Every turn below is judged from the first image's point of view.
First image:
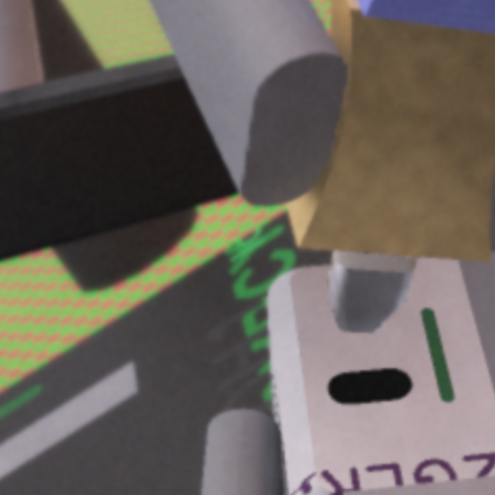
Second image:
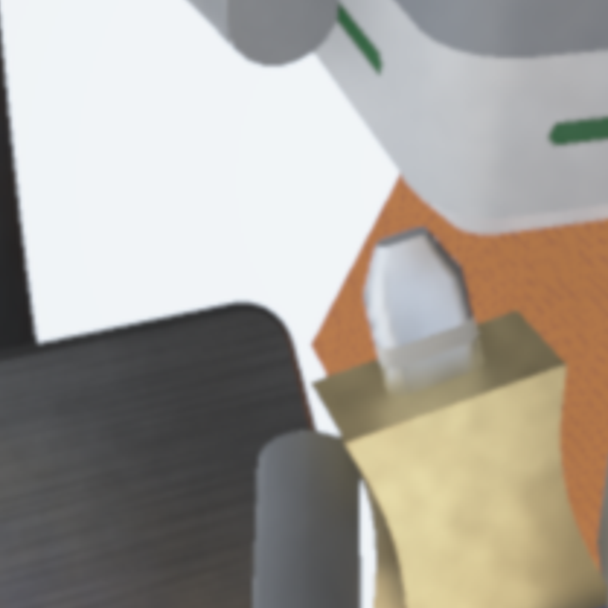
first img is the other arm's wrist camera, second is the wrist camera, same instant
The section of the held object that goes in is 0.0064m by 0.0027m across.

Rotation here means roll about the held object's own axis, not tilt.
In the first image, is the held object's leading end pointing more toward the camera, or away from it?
away
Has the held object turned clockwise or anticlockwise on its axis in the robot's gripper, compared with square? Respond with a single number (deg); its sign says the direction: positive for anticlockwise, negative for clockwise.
-15.3
